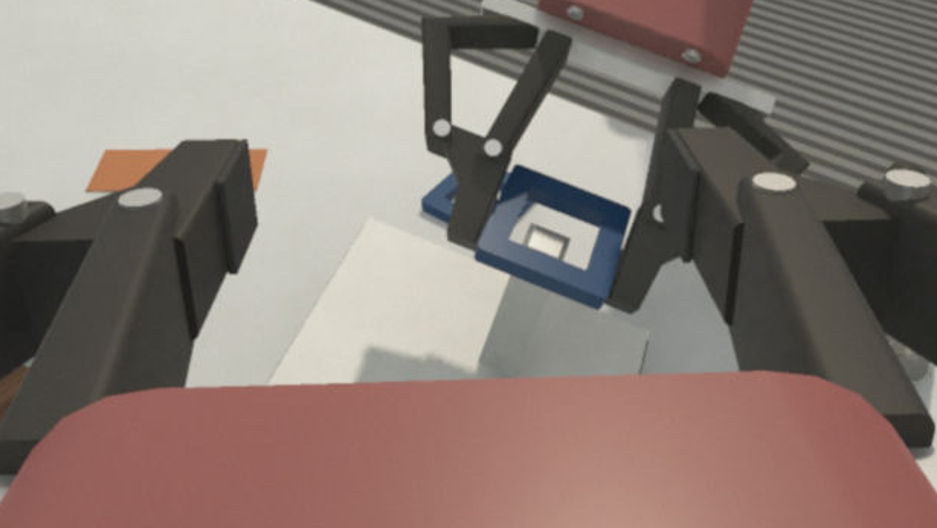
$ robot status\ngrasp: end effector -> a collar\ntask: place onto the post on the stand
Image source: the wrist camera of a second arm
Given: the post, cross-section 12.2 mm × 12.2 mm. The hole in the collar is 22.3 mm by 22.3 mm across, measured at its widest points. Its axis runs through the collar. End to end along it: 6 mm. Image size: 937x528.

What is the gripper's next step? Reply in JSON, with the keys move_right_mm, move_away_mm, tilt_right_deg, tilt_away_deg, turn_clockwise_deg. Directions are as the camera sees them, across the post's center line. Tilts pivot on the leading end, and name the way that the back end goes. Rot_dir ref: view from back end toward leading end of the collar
{"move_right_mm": -1.4, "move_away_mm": 0.0, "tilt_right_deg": 0, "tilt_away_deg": 0, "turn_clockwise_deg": 0}
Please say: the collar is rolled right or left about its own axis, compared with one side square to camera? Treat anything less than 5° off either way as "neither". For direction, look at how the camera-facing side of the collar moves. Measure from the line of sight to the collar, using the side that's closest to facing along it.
neither
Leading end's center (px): [552, 240]
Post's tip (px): [547, 240]
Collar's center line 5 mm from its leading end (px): [557, 228]
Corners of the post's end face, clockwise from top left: [536, 224], [565, 236], [557, 257], [528, 245]
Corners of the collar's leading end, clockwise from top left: [510, 175], [626, 221], [600, 312], [471, 260]
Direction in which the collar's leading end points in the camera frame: [-0.21, 0.71, 0.67]
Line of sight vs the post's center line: 44.3°
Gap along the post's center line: 1.1 mm
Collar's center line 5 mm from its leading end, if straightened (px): [557, 228]
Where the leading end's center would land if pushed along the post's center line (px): [551, 242]
